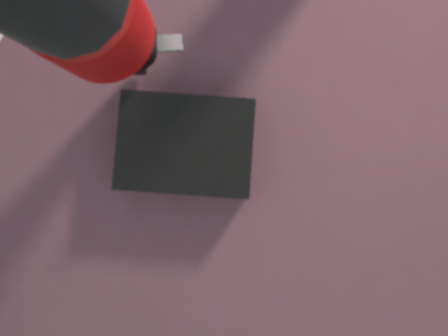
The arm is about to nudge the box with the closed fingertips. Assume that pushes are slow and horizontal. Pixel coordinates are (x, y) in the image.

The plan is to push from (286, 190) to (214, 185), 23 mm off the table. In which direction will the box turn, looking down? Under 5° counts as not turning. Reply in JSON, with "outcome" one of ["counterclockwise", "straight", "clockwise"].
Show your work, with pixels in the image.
In the image, it goes mostly left.
The center of mass is at (185, 144).
The push's line passes below the center of mass.
Pushing left, below the center of mass, turns it clockwise.
Answer: {"outcome": "clockwise"}
